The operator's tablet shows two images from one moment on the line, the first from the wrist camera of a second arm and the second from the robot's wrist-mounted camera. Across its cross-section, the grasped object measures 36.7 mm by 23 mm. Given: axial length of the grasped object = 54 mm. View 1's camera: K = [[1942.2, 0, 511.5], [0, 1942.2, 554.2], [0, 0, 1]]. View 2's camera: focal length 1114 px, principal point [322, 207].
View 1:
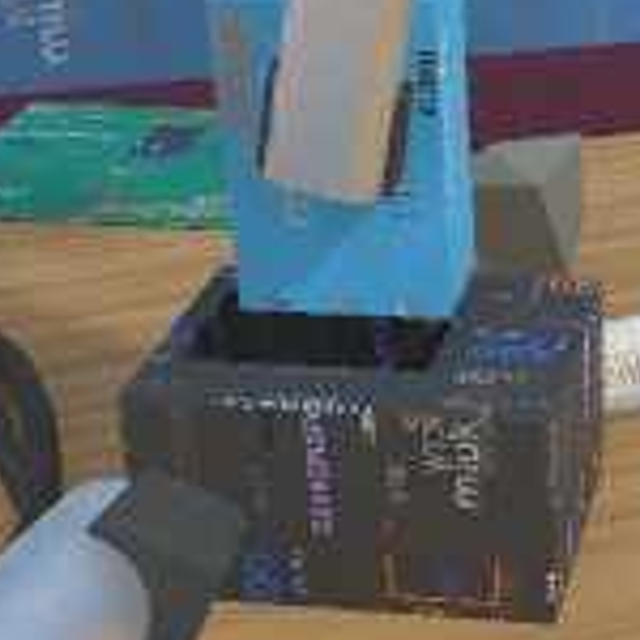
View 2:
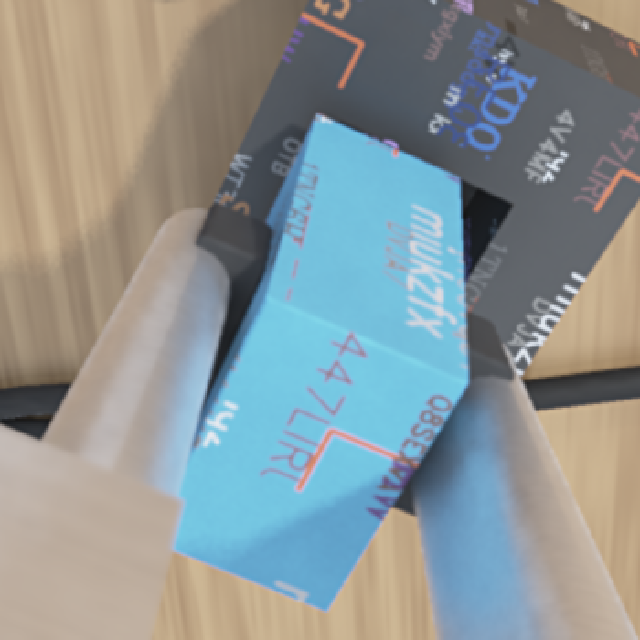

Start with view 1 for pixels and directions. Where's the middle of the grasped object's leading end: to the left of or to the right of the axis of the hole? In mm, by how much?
right, 6.8 mm

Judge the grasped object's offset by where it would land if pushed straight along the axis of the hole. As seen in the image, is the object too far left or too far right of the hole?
Too far right

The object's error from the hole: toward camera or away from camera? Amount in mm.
Away from camera, 5.1 mm.

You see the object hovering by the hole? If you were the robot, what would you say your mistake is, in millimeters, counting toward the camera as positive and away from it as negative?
-5.1 mm

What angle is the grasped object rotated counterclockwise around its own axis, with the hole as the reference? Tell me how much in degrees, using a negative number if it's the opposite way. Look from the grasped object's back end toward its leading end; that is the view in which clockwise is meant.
1.2

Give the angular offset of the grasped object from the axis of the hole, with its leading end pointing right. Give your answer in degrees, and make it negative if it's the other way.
0.4

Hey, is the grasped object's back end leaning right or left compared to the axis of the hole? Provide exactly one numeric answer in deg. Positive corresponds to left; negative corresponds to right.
0.4
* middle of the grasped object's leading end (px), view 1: [360, 287]
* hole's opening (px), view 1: [324, 329]
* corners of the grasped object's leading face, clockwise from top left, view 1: [275, 258], [475, 264], [451, 319], [240, 311]
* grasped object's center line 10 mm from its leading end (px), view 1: [355, 234]
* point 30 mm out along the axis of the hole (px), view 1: [310, 162]
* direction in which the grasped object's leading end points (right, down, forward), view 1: [0.03, 0.85, 0.52]
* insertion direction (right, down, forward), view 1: [0.03, 0.86, 0.51]
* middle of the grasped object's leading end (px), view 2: [337, 244]
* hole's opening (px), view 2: [365, 273]
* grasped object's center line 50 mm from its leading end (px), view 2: [302, 447]
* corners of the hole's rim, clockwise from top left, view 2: [339, 120], [514, 204], [388, 410], [228, 337]
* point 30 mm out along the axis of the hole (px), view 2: [349, 378]
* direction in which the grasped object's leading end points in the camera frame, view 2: [0.09, -0.43, 0.90]
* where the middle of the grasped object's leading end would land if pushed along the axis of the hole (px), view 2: [340, 230]
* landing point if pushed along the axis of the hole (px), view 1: [362, 314]

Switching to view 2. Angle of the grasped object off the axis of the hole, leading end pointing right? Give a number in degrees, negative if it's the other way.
-1.0
